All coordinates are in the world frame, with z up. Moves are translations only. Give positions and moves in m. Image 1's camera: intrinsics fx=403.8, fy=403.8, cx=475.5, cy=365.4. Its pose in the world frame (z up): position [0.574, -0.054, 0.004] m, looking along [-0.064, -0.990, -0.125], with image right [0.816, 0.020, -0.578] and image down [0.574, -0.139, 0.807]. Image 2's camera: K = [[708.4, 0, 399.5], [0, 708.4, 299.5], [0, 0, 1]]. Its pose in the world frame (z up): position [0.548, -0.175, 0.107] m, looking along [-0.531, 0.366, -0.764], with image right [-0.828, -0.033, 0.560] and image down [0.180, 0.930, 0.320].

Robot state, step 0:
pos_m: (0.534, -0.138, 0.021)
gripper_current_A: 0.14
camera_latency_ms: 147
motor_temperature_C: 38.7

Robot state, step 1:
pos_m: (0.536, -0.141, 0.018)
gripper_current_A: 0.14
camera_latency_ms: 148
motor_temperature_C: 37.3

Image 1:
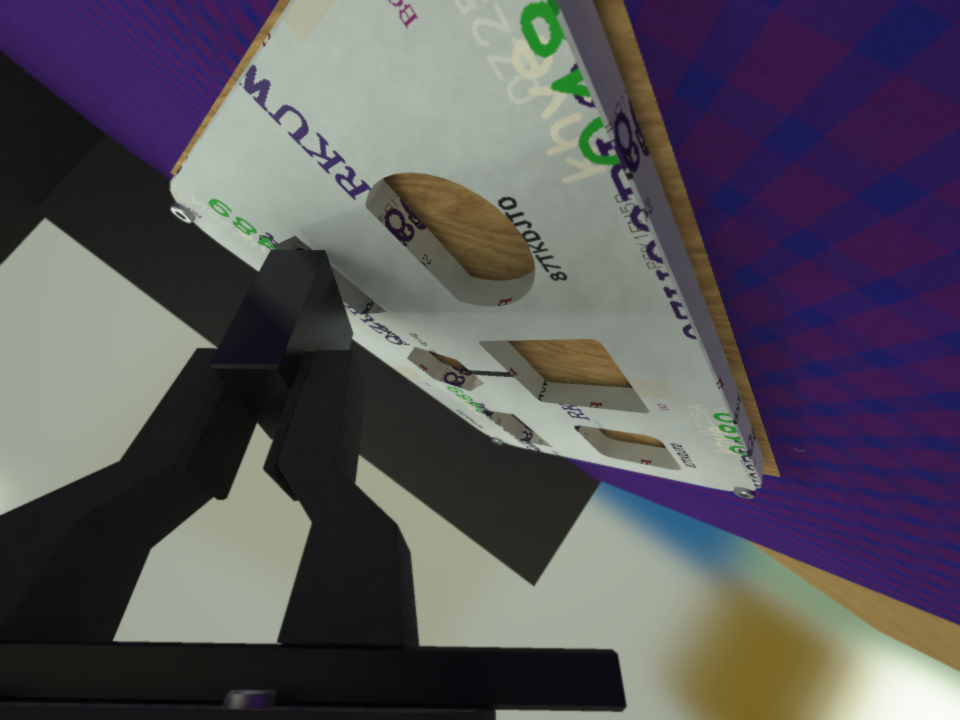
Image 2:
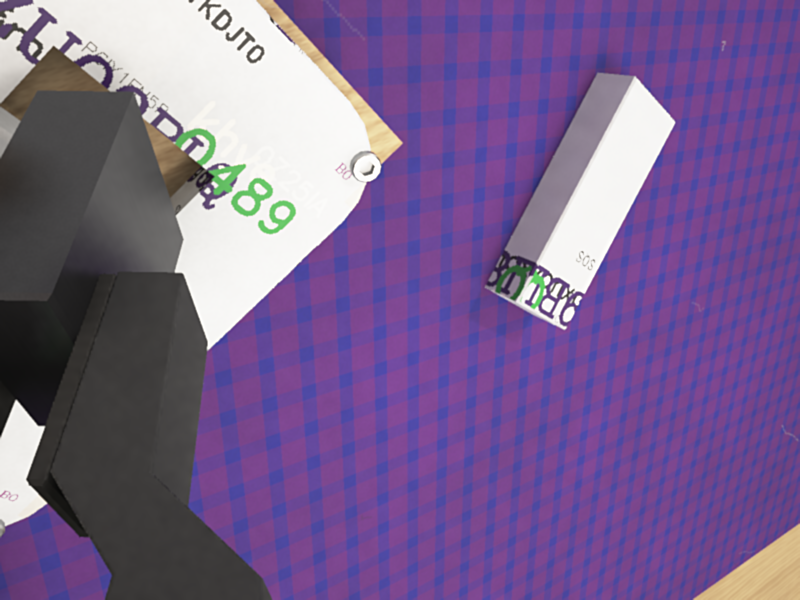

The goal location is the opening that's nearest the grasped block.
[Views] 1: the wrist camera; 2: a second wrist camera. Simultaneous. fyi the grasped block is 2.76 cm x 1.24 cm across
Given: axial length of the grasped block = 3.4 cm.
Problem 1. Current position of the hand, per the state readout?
(0.536, -0.141, 0.018)
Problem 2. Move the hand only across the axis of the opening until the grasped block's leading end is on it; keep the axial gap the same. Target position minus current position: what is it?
(0.001, -0.001, 0.000)
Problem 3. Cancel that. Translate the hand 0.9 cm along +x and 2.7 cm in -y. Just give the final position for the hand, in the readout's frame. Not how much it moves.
(0.545, -0.168, 0.018)
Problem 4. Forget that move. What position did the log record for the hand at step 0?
(0.534, -0.138, 0.021)
